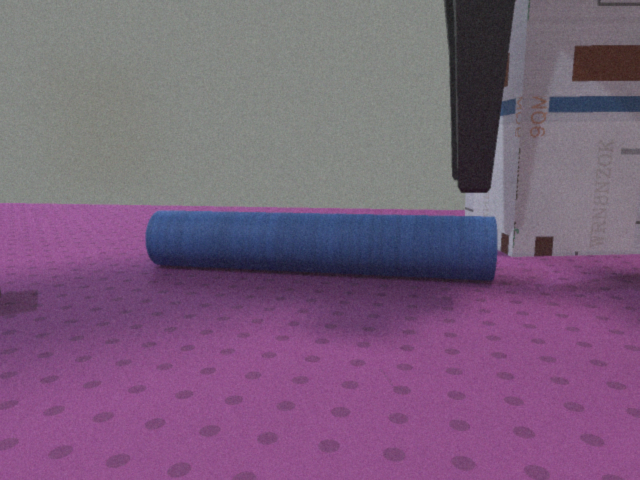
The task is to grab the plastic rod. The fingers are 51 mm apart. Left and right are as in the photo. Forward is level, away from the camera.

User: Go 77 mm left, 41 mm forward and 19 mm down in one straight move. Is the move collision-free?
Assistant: No.
